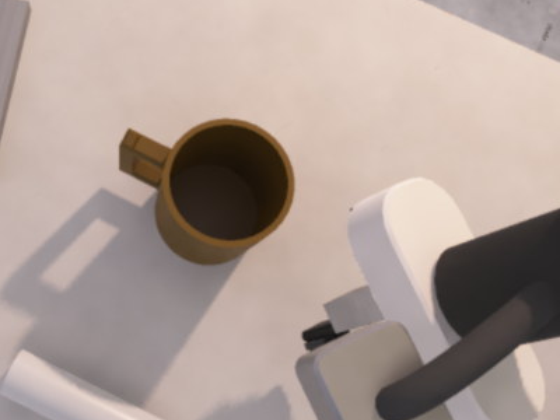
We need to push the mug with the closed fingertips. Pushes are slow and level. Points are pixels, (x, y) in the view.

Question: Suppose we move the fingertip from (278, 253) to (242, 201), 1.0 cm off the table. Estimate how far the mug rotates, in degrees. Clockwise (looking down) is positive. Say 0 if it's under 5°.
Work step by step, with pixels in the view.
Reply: In the view, it goes mostly up.
The center of mass is at (206, 195). Projected to the push's height, it's at (200, 204).
The push's line passes right of the center of mass.
Pushing up, right of the center of mass, turns it counterclockwise.
Answer: -24
